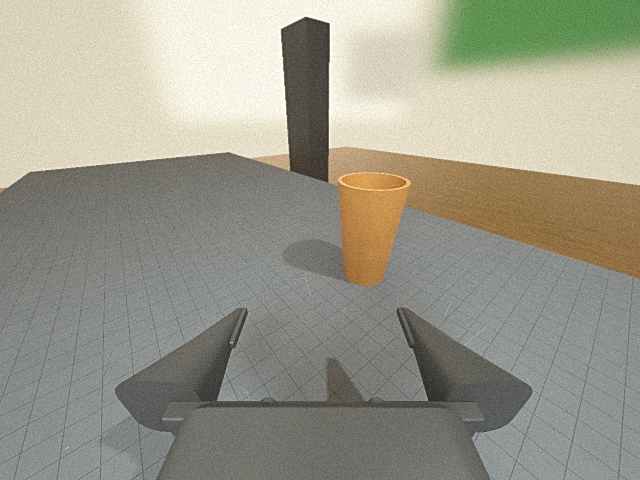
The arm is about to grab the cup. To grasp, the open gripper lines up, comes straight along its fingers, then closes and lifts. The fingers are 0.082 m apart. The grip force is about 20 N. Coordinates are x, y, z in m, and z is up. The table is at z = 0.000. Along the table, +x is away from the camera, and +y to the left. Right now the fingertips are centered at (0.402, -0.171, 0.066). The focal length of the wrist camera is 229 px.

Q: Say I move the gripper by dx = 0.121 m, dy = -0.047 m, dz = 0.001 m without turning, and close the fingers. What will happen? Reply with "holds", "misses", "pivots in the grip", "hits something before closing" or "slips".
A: holds

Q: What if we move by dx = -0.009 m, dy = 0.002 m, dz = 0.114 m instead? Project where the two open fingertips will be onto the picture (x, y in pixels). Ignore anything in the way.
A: (164, 33) and (462, 30)

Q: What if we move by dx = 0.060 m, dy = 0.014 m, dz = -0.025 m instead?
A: (255, 277) and (354, 276)
